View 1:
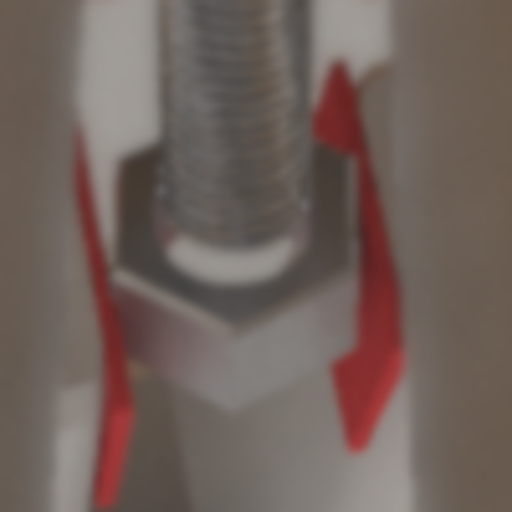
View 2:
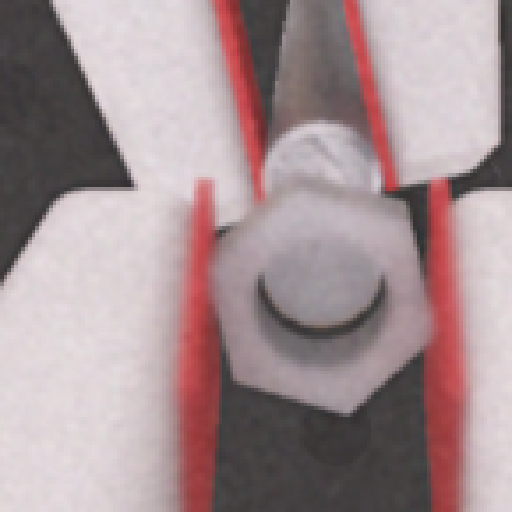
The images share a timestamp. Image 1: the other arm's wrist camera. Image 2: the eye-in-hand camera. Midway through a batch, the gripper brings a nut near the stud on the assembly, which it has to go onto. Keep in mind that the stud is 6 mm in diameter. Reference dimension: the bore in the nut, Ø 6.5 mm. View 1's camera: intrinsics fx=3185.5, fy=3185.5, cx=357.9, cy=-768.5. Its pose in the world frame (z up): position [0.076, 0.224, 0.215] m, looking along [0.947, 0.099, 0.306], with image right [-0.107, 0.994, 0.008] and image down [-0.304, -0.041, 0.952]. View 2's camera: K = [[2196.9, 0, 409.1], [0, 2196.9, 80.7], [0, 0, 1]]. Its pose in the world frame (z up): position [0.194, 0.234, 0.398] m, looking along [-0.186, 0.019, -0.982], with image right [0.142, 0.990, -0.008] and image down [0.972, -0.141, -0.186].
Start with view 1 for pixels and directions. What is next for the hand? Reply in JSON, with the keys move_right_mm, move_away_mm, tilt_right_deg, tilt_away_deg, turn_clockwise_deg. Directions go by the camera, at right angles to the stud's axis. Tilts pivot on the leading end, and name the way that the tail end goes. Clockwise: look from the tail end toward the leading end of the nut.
{"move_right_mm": 0.0, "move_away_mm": -0.1, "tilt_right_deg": 0, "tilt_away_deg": 0, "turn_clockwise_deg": 0}
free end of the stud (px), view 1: (235, 196)
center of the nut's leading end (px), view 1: (234, 211)
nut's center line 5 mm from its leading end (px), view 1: (234, 287)
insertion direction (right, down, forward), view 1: [0.03, -0.80, -0.60]
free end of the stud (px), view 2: (321, 270)
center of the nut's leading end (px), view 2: (321, 277)
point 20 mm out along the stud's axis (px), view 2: (321, 383)
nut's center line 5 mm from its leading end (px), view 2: (321, 301)
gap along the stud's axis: 1.1 mm
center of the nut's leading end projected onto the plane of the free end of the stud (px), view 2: (321, 272)
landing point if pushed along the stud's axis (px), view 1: (234, 194)
